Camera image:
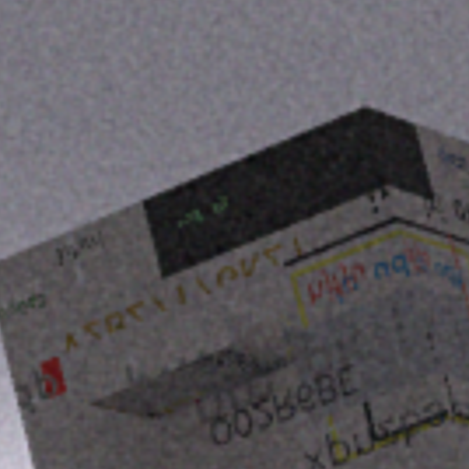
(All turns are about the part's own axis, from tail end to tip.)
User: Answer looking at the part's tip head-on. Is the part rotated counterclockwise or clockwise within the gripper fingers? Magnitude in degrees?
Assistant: 20° counterclockwise
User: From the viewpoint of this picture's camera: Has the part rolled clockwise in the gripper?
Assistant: no
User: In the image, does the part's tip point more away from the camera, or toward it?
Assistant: toward
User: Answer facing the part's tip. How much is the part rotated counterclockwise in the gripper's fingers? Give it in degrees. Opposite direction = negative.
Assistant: 20
